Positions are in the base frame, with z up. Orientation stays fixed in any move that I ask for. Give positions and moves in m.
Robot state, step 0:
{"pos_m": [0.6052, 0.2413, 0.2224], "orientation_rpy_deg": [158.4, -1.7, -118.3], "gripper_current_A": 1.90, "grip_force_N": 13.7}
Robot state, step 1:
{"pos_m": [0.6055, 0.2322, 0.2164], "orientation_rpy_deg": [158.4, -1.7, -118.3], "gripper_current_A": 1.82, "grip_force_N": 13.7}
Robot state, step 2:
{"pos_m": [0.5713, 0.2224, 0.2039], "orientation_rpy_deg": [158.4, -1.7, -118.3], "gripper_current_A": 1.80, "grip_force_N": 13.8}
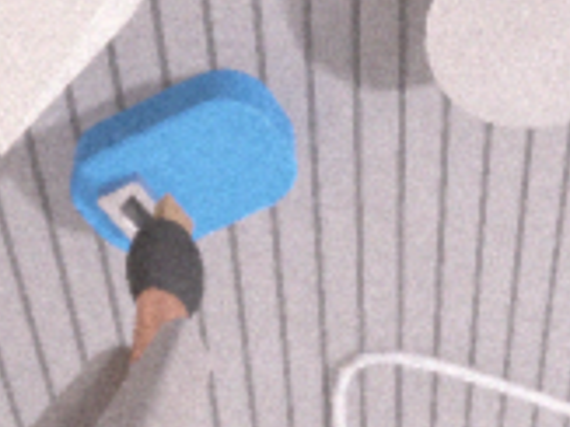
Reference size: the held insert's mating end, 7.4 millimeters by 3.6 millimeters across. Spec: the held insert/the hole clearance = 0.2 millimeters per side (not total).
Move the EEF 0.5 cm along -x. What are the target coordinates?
[0.5663, 0.2224, 0.2039]
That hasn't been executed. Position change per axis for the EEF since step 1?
[-0.0342, -0.0098, -0.0125]
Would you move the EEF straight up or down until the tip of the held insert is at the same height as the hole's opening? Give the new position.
[0.5713, 0.2224, 0.1931]
